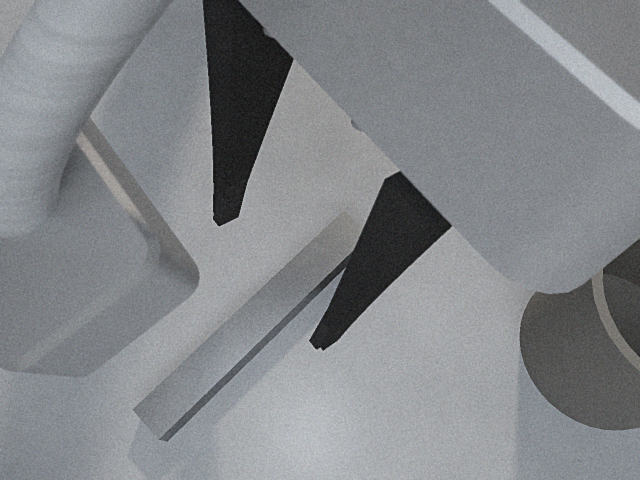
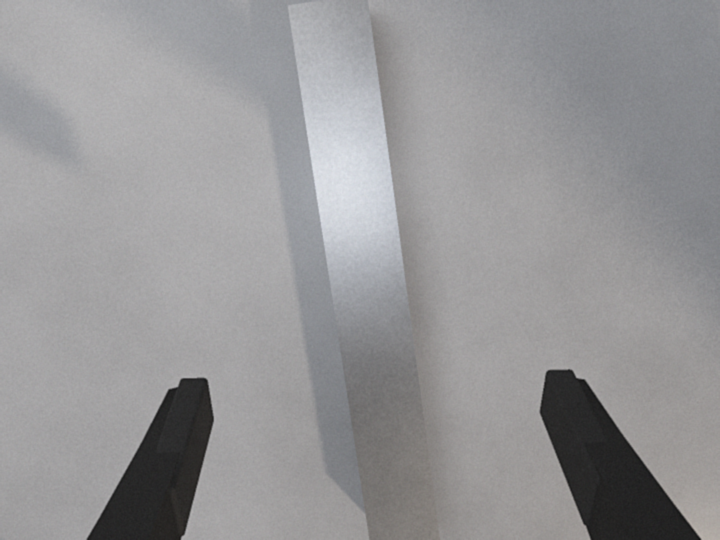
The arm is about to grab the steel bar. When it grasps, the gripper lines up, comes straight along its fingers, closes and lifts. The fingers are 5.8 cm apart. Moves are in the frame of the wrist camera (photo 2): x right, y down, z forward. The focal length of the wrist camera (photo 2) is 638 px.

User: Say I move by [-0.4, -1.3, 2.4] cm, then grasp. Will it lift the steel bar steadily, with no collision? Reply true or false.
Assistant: false
